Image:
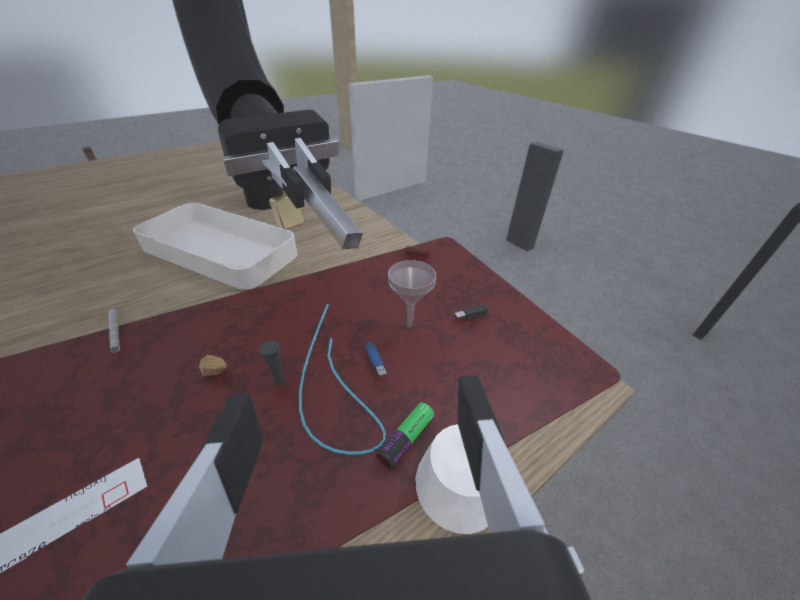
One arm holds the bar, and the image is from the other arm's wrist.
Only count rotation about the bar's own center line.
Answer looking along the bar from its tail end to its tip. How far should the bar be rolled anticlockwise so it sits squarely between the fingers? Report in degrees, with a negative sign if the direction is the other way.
-15.8
